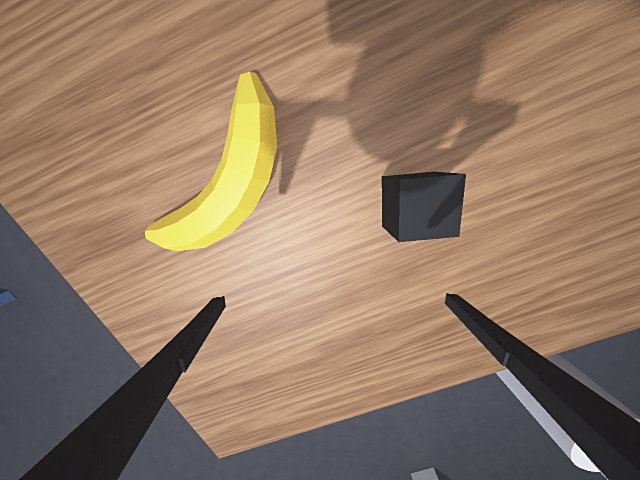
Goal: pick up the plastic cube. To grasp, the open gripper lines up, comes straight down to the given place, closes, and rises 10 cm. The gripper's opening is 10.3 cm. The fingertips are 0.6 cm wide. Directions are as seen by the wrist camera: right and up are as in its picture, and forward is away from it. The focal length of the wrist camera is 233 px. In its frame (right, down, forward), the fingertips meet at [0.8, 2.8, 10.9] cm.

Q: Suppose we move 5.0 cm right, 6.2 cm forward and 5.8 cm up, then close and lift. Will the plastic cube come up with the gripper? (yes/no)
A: yes
